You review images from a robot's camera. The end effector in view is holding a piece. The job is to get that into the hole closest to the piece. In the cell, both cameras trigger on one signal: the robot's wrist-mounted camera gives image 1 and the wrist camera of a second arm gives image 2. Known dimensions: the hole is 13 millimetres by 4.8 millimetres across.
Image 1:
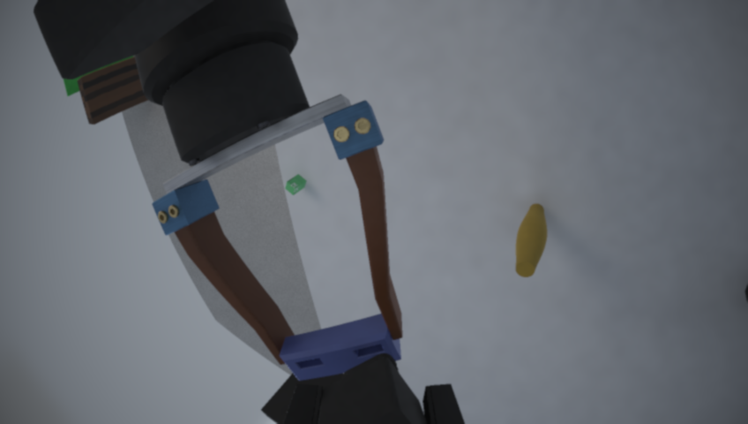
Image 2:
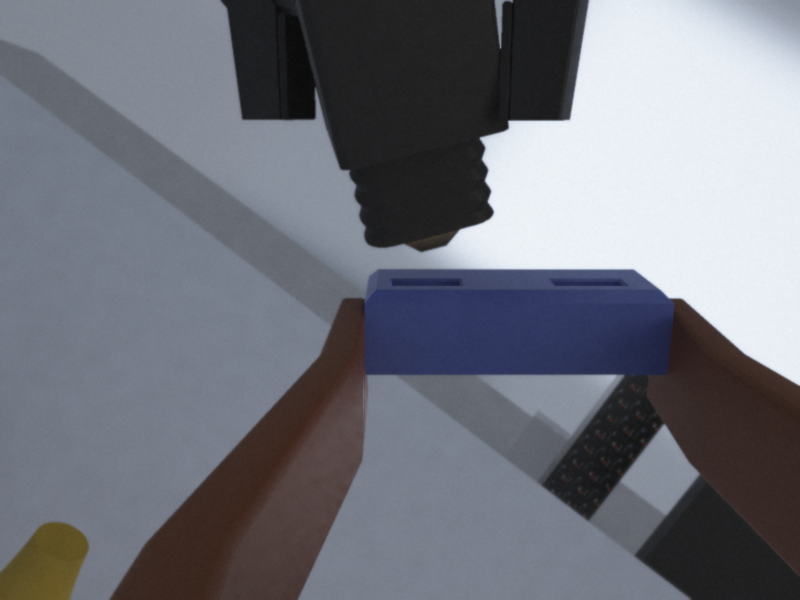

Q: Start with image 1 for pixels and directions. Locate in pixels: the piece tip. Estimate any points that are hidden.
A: (368, 366)

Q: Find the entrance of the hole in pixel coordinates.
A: (369, 351)

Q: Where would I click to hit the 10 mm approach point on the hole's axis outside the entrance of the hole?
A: (368, 367)

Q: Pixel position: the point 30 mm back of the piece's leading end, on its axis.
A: (373, 406)

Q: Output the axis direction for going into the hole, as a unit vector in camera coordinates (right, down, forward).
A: [0.01, -0.36, 0.93]

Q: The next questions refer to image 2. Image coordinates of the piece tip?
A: (433, 247)

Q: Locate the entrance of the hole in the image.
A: (426, 282)

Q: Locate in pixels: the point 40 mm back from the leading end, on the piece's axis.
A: (393, 36)

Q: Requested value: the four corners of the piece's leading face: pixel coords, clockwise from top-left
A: (419, 249), (444, 242), (446, 245), (421, 252)

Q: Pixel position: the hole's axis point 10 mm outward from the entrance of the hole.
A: (426, 230)

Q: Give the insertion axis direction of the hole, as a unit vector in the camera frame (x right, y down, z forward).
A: [0.00, 0.96, 0.27]

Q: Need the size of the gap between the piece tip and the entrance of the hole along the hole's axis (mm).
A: 5.9 mm

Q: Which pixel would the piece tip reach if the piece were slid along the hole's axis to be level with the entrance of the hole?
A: (432, 277)

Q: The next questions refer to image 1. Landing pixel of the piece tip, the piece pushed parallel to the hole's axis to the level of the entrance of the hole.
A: (369, 356)

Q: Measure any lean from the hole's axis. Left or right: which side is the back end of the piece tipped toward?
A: Right

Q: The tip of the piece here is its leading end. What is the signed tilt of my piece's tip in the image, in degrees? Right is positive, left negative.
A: -4°

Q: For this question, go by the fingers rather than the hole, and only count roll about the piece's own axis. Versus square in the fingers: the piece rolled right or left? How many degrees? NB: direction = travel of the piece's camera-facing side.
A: Left, 31 deg

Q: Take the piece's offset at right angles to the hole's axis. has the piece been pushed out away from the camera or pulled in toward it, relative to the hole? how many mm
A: pushed out away from the camera, 3.8 mm

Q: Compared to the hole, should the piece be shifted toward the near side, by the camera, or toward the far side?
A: Toward the near side, 3.8 mm.

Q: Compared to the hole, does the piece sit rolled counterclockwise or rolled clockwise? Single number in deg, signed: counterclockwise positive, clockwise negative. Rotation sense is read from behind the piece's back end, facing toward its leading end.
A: 9

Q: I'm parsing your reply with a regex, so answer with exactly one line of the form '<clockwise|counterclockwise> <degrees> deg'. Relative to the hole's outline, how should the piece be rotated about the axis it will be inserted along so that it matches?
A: clockwise 9 deg

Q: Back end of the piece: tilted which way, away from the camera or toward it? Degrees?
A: Toward the camera, 19°

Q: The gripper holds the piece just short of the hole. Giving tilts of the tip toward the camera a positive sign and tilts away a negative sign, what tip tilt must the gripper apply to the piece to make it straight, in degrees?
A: +19°
